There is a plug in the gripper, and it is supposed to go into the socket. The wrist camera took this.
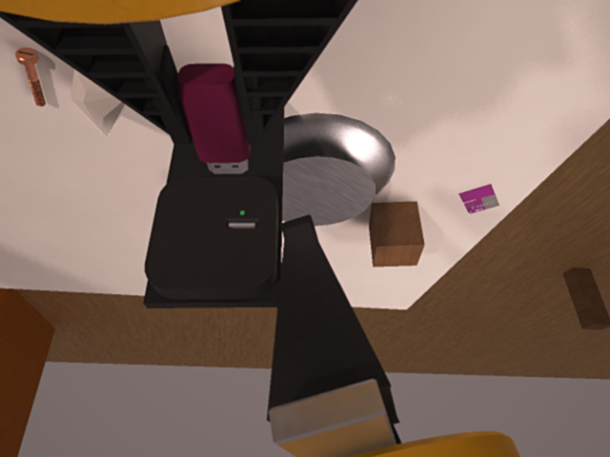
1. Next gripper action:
It's lined up and straight, so slide it straight in.
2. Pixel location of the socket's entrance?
(241, 223)
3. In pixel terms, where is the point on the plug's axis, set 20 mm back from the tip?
(219, 129)
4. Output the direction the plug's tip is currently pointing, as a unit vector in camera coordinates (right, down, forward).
[0.00, 0.52, 0.86]
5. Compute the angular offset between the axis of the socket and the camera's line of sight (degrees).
32
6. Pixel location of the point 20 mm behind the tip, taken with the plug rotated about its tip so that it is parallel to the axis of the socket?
(219, 129)
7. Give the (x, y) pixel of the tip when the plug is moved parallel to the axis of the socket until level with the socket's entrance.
(241, 223)
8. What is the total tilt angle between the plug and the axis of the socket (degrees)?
0
